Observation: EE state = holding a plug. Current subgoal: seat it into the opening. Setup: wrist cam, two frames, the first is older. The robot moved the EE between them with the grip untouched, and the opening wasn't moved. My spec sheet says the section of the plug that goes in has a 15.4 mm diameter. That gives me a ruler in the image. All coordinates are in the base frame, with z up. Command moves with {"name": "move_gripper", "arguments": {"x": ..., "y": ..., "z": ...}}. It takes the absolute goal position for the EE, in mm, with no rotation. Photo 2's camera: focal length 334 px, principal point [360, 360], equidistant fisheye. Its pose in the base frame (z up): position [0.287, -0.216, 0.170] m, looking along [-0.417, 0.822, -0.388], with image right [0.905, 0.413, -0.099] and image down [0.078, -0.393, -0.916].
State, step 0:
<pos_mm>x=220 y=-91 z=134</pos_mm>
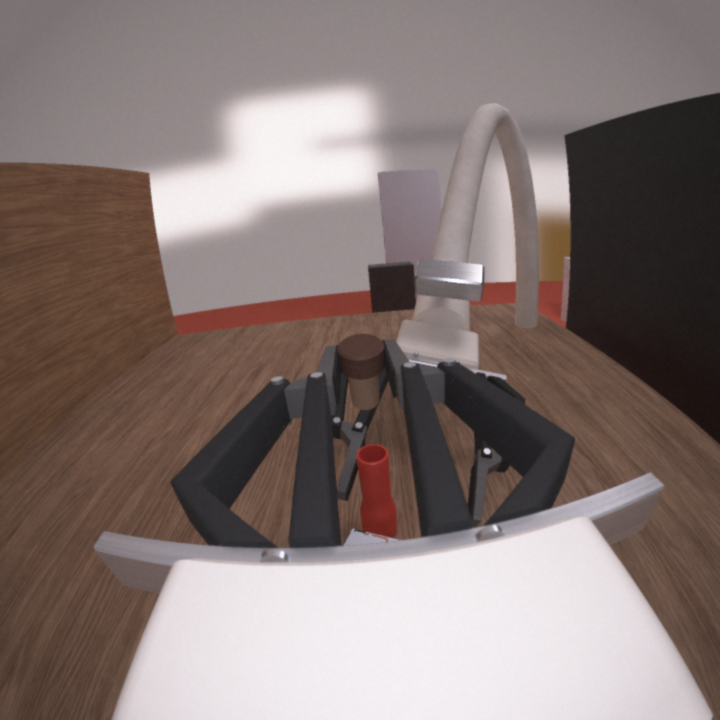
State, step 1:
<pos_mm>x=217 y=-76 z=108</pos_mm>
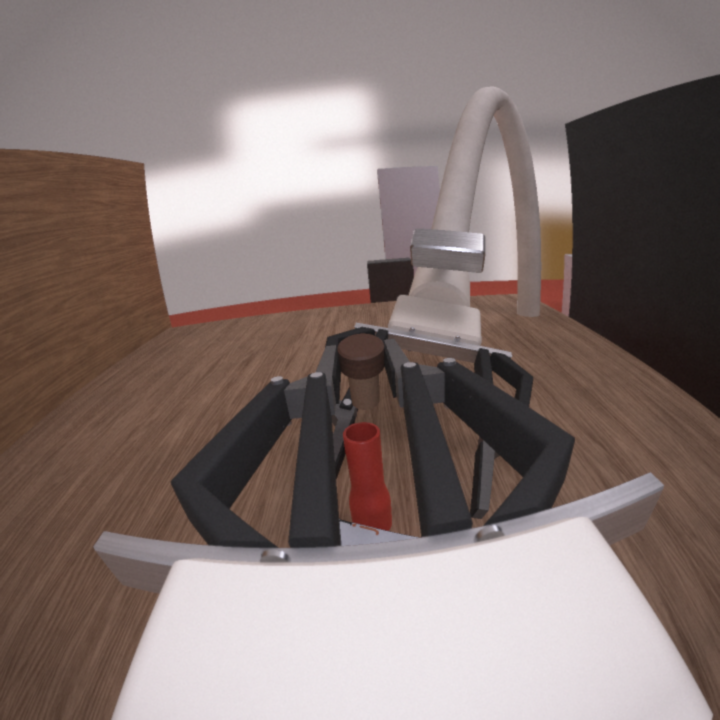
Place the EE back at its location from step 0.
{"name": "move_gripper", "arguments": {"x": 220, "y": -91, "z": 134}}

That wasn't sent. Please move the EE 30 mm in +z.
{"name": "move_gripper", "arguments": {"x": 217, "y": -76, "z": 138}}
